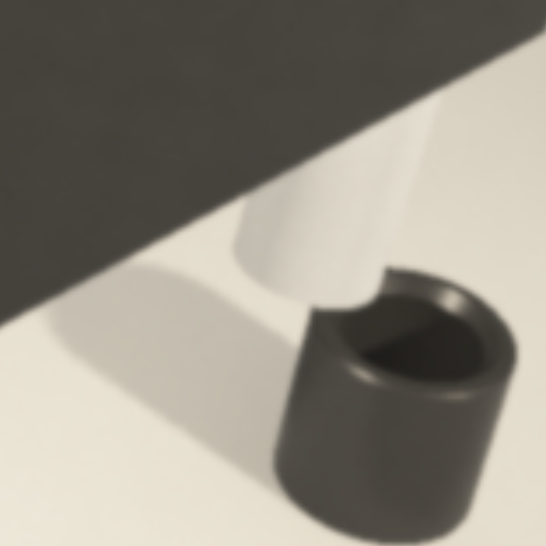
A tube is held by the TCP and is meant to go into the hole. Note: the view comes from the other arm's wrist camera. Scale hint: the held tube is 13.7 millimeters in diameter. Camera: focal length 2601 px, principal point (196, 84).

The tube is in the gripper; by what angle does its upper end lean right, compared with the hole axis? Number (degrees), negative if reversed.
2.5
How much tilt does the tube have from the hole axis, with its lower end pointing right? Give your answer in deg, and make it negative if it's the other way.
-2.5
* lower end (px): (305, 265)
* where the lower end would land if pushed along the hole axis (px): (281, 359)
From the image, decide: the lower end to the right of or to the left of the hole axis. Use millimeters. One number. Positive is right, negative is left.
-11
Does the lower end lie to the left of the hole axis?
yes
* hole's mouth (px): (415, 328)
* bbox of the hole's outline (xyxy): [342, 283, 488, 374]
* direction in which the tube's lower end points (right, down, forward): [-0.24, 0.86, 0.44]
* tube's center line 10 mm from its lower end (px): (335, 171)
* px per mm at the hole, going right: 10.5
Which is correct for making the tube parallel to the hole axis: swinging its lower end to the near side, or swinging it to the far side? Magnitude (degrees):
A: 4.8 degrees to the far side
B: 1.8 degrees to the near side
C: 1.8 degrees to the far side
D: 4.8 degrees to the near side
A
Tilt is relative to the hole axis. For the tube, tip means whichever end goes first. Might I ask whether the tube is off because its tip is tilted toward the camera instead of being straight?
Yes
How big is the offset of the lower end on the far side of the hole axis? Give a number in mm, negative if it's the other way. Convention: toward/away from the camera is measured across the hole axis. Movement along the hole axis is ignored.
-11
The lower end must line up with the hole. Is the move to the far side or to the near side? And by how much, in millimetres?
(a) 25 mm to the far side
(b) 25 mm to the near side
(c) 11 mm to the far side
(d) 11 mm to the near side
c
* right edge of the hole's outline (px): (487, 348)
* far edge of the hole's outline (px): (425, 287)
